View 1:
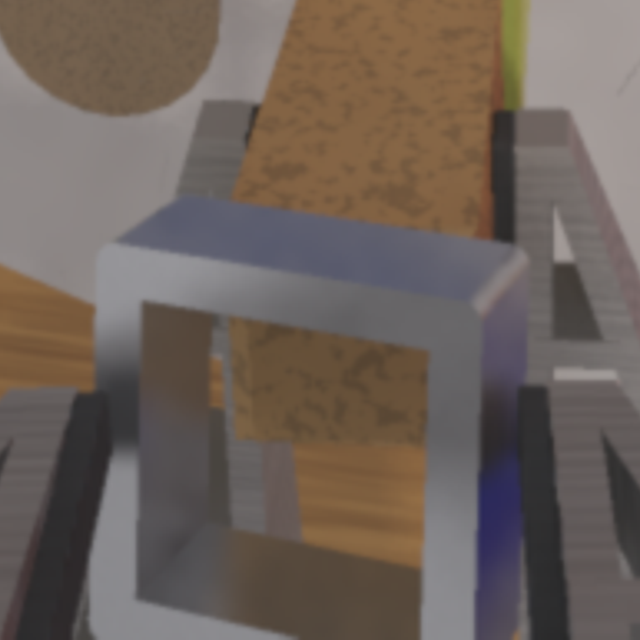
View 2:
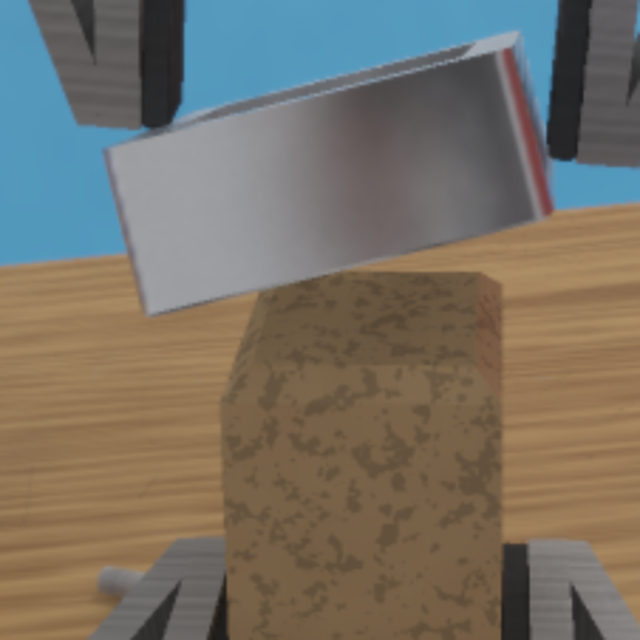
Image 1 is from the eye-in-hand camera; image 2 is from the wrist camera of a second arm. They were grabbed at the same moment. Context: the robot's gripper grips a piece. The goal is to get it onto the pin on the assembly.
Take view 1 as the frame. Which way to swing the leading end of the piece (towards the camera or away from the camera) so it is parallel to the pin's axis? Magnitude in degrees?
11° towards
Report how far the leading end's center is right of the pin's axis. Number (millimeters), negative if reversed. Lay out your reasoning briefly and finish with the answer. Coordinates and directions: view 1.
Leading end at (340, 408), pin at (350, 351)
Gap along the axis ≈ 6.9 mm
Pushed straight on, it lands at (350, 352)
Its miss has a component of 0.1 px right
Scale that way ≈ 12.31 px/mm
Offset = 0.1 / 12.31 = 0.0 mm
=> 0.0
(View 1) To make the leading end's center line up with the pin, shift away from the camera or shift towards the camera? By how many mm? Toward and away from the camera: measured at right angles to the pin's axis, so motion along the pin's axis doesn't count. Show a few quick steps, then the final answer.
View 1: leading end at (340, 408), pin at (350, 351)
View 2: leading end at (370, 233), pin at (372, 315)
Let g be the gap along the axis, d the offset away from view 1's camera, and s the offset to the right in view 1
s ≈ 0.0 mm
In view 1 it looks 4.2 mm out along the axis: 0.6 g + 0.8 d = 4.2
In view 2 it looks 6.2 mm out along the axis: 0.9 g - 0.42 d - 0.12 s = 6.2
Solving: g = 6.9 mm, d = 0.1 mm
=> 0.1 mm towards
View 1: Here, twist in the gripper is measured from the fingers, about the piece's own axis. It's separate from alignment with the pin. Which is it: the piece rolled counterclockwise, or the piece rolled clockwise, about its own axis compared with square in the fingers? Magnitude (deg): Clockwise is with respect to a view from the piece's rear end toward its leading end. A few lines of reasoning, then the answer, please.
Across its leading end, its midline runs from (167, 375) to (525, 443)
Square in the fingers, that would run from (167, 385) to (525, 433)
So it's rolled about 3° clockwise
=> 3° clockwise
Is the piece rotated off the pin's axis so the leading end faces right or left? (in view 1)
right
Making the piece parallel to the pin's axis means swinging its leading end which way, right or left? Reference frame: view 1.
left
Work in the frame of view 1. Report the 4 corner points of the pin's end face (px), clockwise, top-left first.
(244, 257), (451, 264), (455, 445), (253, 436)
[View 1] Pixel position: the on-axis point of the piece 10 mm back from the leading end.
(289, 465)
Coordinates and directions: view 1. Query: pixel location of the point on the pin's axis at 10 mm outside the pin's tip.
(335, 434)
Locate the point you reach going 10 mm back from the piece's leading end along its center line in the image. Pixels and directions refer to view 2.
(339, 109)
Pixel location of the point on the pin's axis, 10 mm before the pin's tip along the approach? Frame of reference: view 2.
(370, 196)
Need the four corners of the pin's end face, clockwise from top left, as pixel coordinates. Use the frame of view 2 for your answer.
(281, 270), (479, 271), (475, 366), (250, 364)
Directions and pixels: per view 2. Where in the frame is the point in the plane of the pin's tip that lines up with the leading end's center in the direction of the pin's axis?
(372, 315)
